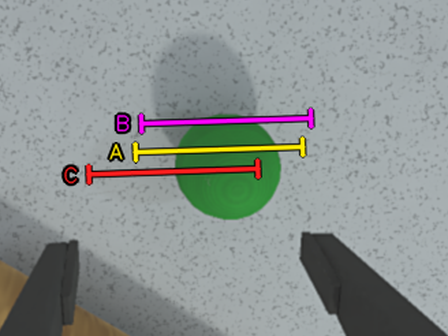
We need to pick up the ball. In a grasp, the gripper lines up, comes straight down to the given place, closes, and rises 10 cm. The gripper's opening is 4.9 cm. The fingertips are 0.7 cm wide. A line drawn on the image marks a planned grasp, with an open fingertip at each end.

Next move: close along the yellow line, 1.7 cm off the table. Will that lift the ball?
Yes.
